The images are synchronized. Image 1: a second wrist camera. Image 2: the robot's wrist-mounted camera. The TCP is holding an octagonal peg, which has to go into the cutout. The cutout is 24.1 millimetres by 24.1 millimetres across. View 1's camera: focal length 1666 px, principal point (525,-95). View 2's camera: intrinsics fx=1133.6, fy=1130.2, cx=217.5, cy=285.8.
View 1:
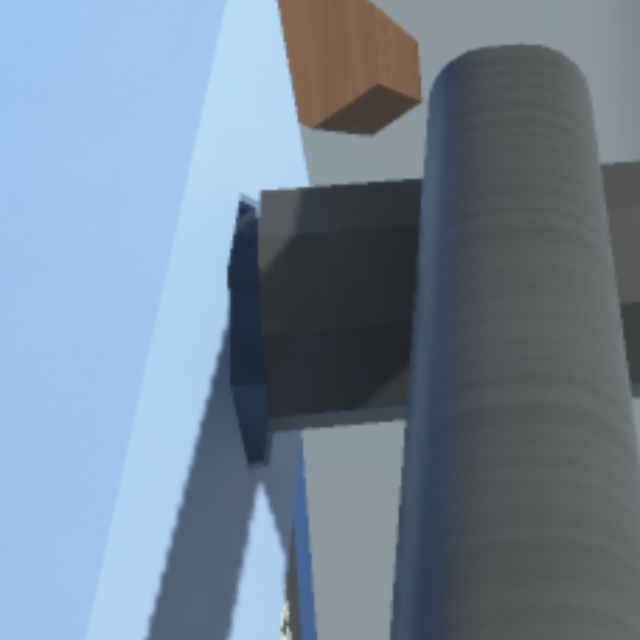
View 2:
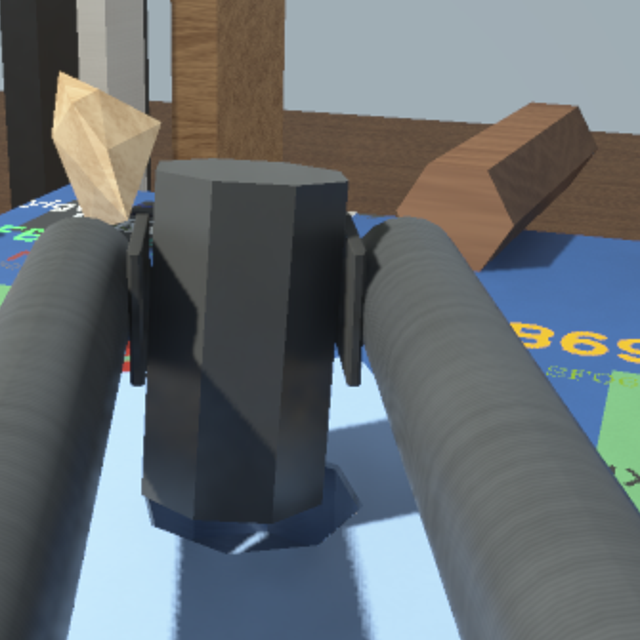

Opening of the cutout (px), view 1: (255,330)
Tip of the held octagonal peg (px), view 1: (267,311)
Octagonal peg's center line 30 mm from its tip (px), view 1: (582,283)
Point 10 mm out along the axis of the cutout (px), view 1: (360,322)
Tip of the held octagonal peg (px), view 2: (231,484)
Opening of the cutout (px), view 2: (249,494)
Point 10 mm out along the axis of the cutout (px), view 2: (250,418)
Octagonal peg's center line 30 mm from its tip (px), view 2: (246,238)
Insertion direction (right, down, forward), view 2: [0.00, 0.95, 0.32]
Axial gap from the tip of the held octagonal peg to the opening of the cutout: 1.5 mm
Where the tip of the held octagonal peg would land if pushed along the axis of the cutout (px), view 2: (231,495)
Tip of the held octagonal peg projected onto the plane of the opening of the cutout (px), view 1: (251,312)
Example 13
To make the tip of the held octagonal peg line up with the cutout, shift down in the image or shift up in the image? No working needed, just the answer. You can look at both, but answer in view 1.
Down
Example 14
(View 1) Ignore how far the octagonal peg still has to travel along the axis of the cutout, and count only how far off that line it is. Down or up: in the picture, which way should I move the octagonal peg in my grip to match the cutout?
down
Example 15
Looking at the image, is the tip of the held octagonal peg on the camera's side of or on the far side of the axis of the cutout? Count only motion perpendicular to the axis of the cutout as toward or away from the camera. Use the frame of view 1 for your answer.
Camera's side
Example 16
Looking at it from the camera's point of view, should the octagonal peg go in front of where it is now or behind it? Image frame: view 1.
behind
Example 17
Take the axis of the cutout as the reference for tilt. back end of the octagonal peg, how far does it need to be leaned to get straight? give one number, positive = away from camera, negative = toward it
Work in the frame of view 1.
-7°
